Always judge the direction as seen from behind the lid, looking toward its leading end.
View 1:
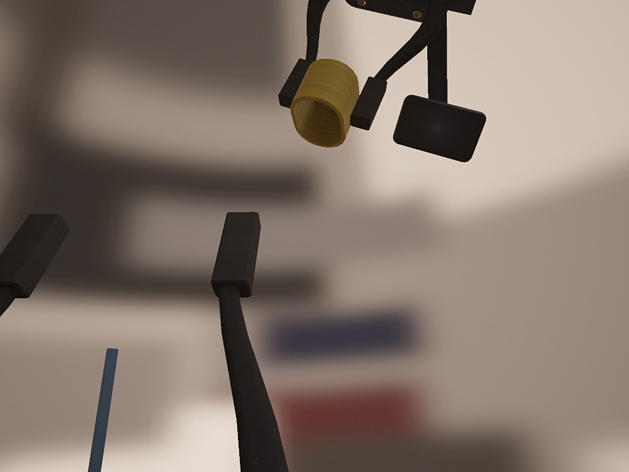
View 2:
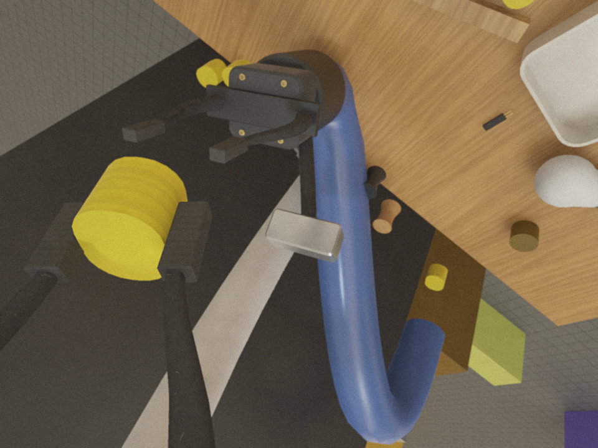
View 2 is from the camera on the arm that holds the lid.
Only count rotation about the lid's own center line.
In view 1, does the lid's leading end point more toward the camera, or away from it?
Toward
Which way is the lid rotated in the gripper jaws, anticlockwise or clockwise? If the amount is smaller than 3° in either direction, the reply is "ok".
Clockwise
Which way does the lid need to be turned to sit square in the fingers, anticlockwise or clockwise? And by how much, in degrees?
Anticlockwise, 7°
